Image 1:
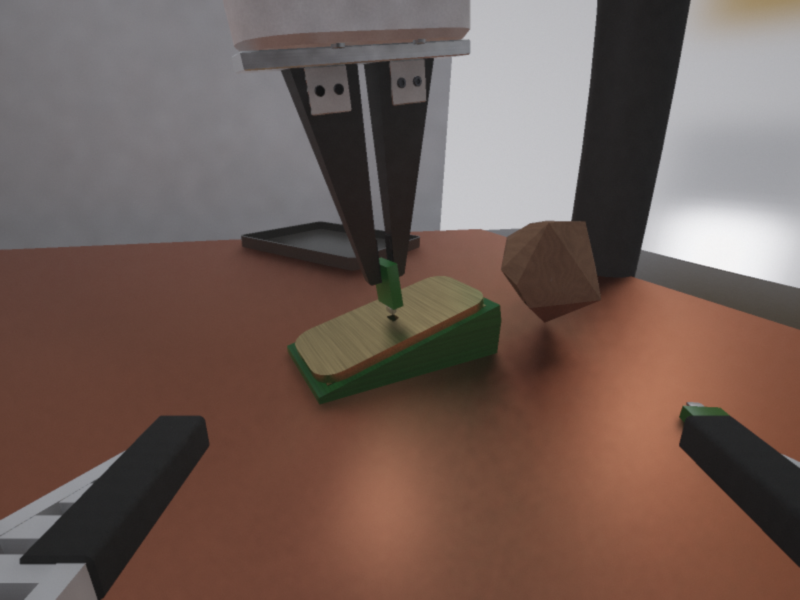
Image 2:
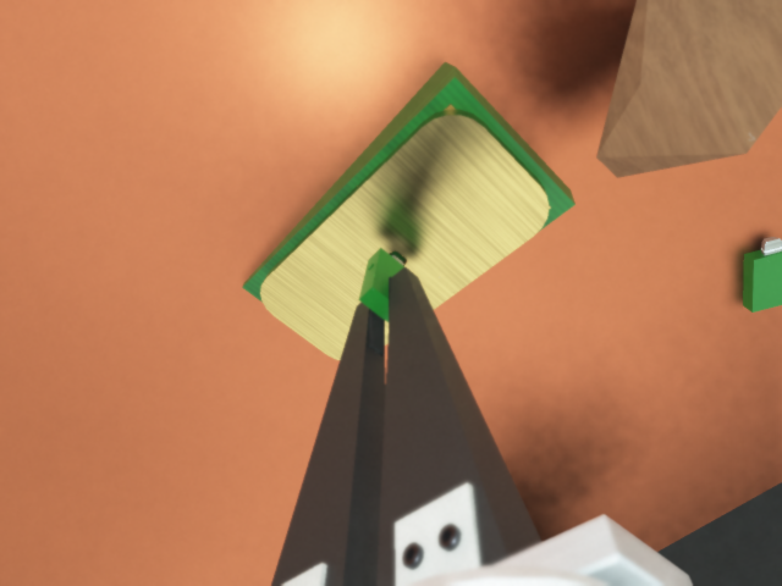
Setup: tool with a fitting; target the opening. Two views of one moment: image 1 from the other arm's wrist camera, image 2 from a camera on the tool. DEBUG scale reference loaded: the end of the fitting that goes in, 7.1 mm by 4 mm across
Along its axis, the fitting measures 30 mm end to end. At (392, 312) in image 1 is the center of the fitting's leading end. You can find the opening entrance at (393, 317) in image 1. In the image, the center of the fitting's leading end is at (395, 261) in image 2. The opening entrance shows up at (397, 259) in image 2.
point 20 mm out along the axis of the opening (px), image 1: (386, 286)
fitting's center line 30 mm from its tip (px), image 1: (383, 263)
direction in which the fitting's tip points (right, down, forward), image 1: [0.14, 0.91, 0.38]
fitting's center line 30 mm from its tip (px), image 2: (387, 309)
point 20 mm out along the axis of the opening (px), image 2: (391, 293)
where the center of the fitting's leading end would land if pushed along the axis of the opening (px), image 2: (396, 256)
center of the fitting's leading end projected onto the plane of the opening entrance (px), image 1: (393, 316)

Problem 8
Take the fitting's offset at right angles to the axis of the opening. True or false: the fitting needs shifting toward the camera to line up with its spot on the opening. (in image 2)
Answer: False

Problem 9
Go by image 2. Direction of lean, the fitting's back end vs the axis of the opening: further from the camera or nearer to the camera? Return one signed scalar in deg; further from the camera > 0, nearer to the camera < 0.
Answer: -4

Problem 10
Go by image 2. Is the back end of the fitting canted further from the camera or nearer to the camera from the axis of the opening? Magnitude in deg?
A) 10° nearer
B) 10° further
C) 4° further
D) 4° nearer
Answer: D
